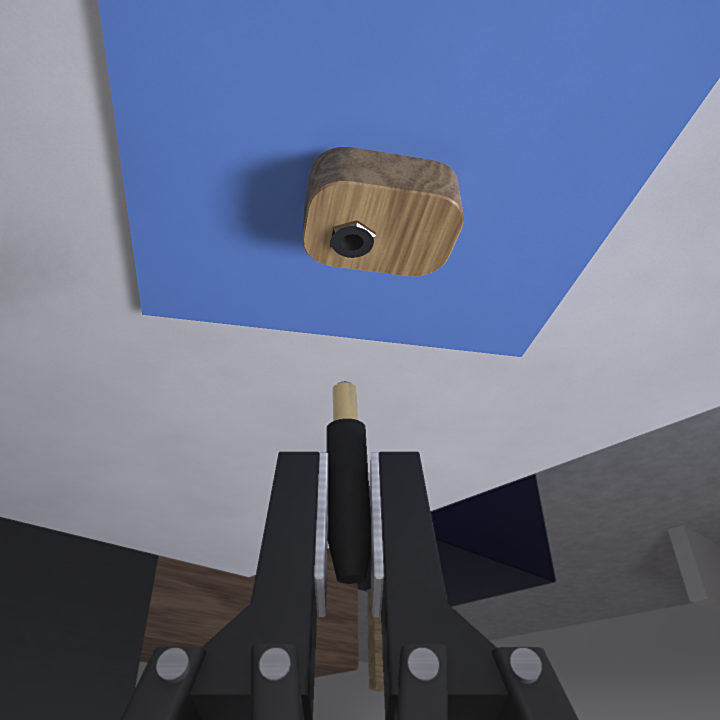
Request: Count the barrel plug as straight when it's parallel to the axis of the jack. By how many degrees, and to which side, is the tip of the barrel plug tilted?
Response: 2° to the left
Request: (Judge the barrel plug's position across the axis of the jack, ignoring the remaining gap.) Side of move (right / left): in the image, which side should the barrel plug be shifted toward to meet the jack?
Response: Right
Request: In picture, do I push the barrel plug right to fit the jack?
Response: Yes
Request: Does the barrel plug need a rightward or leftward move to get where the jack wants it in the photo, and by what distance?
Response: Rightward, 2.0 mm
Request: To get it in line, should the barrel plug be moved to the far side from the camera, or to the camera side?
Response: To the camera side, 1.8 mm.
